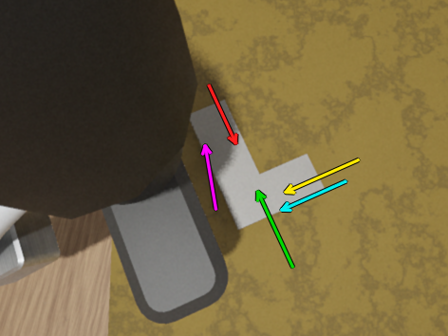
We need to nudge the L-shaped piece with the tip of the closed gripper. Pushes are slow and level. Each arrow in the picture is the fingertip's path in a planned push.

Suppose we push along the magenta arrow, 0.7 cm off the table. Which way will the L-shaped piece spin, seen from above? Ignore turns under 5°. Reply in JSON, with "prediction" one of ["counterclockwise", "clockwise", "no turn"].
{"prediction": "clockwise"}
